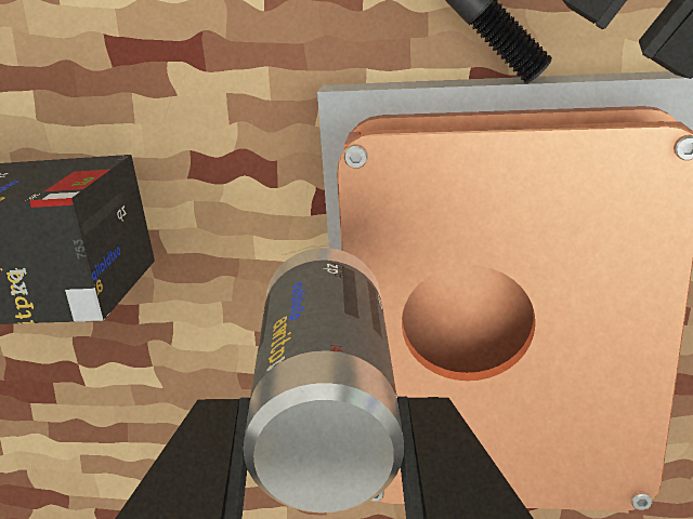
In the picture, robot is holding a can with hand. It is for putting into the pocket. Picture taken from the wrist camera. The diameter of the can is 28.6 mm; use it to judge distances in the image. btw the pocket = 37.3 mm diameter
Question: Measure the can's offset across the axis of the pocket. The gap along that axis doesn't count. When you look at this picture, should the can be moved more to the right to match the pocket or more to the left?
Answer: right

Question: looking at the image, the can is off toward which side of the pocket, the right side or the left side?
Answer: the left side

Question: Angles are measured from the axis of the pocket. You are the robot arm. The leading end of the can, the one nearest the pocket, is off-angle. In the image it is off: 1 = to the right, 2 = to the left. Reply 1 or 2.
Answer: 2

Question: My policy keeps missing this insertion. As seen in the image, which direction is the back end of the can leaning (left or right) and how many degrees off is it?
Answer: Right, 8 degrees

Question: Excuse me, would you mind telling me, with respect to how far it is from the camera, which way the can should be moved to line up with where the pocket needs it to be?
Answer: Farther from the camera
